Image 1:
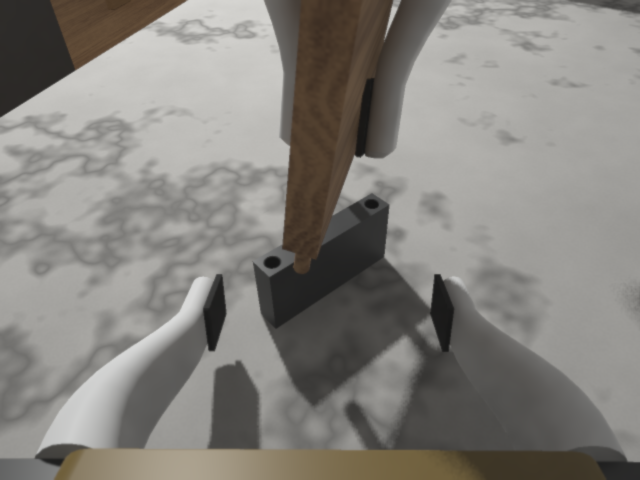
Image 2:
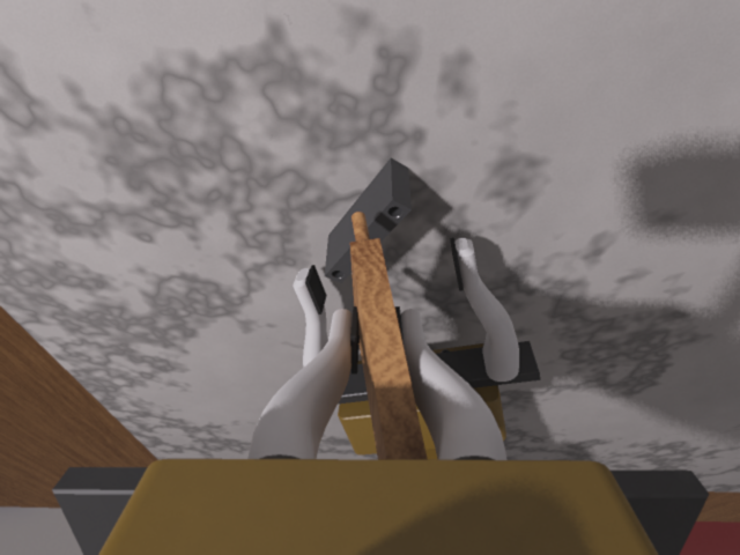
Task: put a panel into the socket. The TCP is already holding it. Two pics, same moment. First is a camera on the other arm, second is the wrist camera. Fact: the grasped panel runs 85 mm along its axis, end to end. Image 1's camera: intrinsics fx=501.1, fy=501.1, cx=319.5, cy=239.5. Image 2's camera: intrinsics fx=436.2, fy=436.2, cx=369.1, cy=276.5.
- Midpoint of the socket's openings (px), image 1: (325, 231)
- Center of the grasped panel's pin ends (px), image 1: (321, 216)
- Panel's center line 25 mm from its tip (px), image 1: (331, 159)
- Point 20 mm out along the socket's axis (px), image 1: (324, 180)
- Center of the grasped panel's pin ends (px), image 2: (359, 250)
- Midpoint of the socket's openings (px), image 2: (364, 246)
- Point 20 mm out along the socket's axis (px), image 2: (363, 285)
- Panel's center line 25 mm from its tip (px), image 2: (369, 307)
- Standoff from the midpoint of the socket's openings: 4.2 mm
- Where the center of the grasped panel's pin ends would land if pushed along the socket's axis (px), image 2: (359, 242)
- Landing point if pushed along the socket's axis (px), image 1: (321, 226)
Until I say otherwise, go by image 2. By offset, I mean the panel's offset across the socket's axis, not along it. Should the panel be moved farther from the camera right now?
Yes
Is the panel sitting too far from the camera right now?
No
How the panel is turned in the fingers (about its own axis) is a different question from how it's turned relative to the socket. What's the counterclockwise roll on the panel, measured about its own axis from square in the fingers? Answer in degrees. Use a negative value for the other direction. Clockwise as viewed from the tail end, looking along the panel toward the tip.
-1
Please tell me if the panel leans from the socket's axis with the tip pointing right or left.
Left
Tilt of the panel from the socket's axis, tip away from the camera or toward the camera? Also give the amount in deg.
Toward, 8°
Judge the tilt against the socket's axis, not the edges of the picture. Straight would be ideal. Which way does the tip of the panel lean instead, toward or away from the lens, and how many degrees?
Toward the lens, 8°
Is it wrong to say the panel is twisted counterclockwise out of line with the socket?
No
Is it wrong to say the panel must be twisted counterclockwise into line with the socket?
Yes
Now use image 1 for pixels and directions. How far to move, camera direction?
2.5 mm toward the camera.
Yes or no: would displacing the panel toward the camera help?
Yes
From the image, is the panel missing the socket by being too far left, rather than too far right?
Yes
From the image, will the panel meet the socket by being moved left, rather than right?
No
